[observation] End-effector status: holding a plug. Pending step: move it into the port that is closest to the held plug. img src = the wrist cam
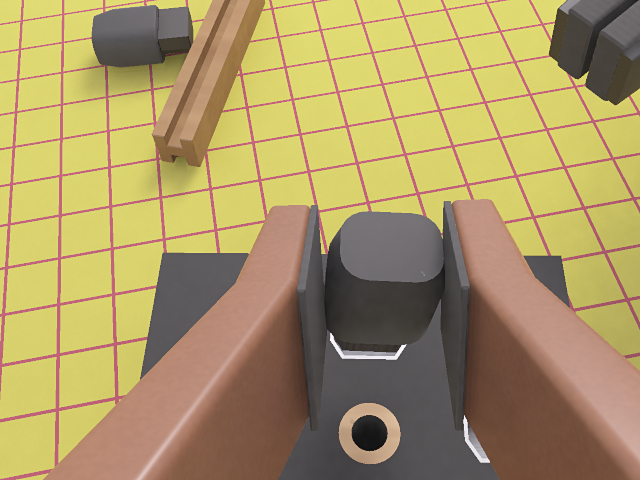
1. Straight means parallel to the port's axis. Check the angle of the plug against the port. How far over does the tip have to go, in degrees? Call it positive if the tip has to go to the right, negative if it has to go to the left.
+5°
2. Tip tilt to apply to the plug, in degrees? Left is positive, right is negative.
-5°
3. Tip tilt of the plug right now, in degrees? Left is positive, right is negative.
+5°
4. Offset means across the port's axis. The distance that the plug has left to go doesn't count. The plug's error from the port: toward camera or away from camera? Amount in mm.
Toward camera, 4.3 mm.
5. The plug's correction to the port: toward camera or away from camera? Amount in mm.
Away from camera, 4.3 mm.
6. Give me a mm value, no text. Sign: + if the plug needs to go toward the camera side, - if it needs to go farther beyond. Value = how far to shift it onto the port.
-4.3
